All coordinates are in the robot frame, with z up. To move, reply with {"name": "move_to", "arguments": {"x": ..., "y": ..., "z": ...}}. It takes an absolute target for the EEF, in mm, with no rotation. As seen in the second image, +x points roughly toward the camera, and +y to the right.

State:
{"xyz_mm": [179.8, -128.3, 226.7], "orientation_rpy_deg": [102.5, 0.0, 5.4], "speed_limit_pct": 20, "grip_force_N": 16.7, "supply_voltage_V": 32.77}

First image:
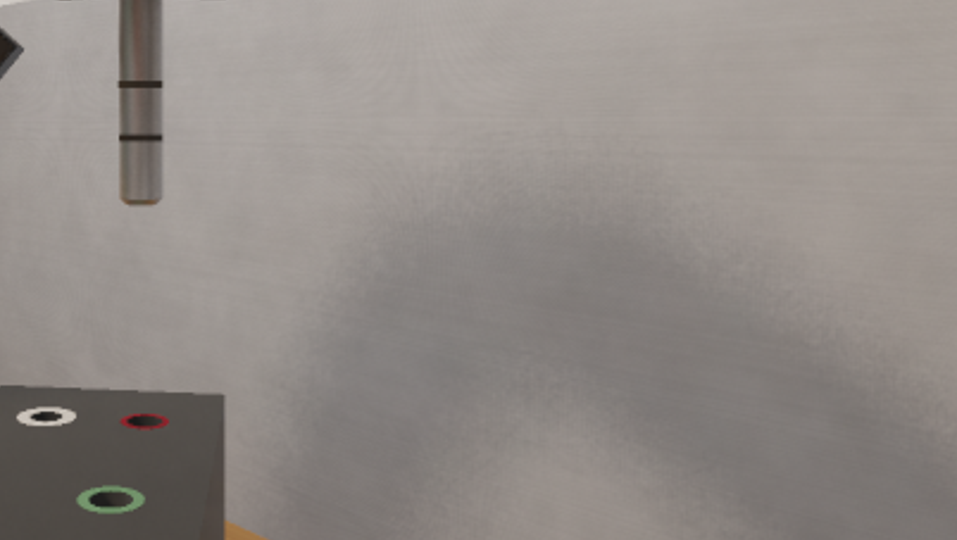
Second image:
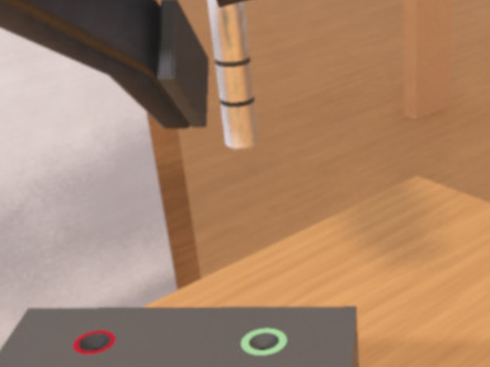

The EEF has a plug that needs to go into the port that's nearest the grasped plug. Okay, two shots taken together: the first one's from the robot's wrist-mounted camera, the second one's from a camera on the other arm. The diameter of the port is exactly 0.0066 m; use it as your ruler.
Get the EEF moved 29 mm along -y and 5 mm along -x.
{"name": "move_to", "arguments": {"x": 174.8, "y": -157.3, "z": 226.7}}
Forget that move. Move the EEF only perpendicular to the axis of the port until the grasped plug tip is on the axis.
{"name": "move_to", "arguments": {"x": 184.2, "y": -127.8, "z": 226.7}}
